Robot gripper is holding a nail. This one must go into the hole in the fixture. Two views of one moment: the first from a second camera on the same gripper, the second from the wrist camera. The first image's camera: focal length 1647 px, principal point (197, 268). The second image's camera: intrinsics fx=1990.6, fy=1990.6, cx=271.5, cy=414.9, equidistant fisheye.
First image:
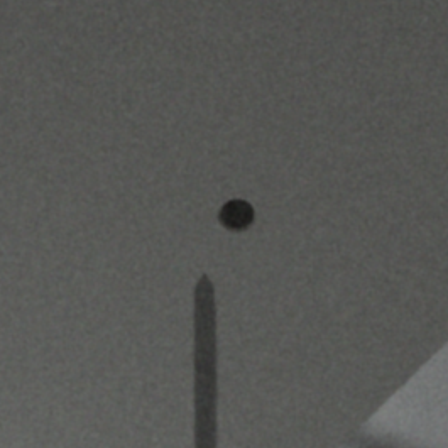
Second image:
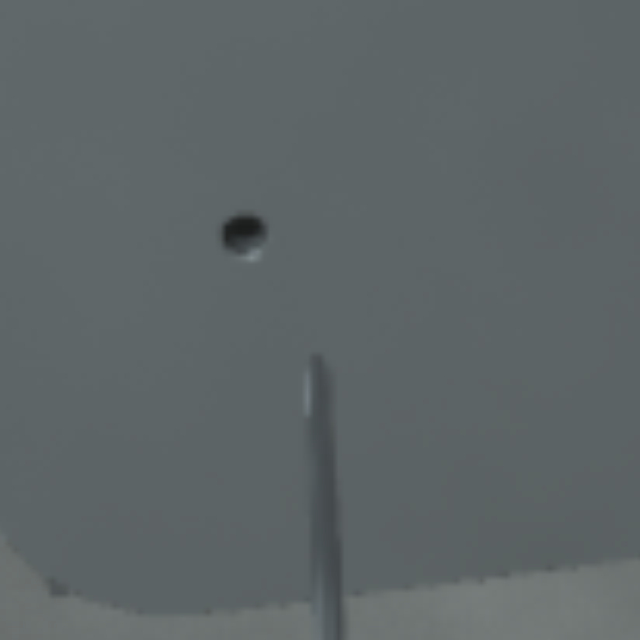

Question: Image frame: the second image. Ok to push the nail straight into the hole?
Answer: Not yet. Move the nail 5 mm left. Then guide it straight in.
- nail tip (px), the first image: (204, 274)
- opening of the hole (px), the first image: (237, 214)
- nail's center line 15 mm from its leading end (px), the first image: (205, 368)
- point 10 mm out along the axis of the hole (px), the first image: (239, 265)
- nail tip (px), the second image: (317, 354)
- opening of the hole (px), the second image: (244, 236)
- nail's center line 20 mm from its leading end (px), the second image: (323, 505)
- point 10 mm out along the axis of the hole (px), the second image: (243, 293)
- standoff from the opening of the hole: 19 mm
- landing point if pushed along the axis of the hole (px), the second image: (312, 242)
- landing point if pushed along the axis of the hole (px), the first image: (203, 177)
